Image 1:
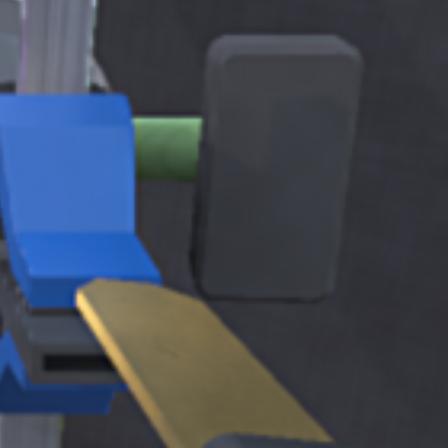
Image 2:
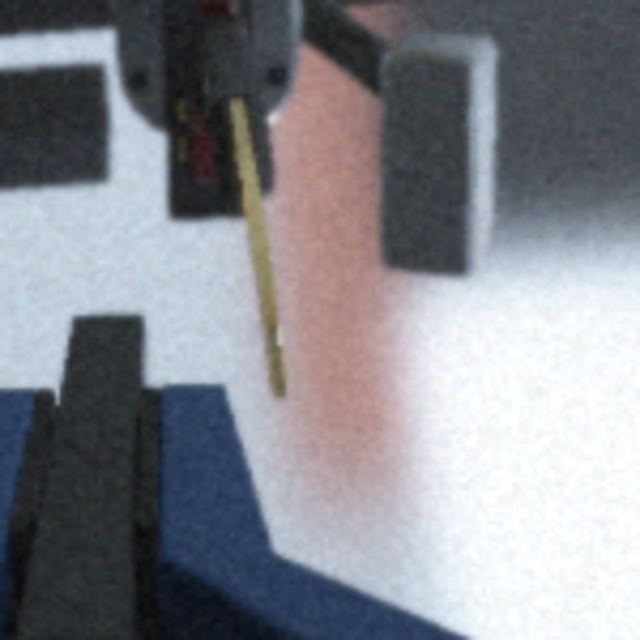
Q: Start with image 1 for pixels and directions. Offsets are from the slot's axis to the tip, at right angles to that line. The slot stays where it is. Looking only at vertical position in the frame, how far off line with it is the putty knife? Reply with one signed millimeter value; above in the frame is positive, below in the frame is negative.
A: +14 mm

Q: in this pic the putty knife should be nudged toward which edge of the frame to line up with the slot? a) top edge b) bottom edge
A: b

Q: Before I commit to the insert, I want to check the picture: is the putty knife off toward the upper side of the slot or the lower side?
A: It's off toward the upper side in the picture.

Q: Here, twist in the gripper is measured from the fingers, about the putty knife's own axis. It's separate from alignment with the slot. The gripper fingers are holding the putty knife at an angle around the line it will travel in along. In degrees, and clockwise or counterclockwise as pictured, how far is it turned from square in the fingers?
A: 6 degrees, clockwise

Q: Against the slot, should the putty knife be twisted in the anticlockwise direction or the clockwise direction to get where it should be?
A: anticlockwise

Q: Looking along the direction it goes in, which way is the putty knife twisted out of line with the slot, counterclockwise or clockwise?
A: It's twisted 6° clockwise out of line.
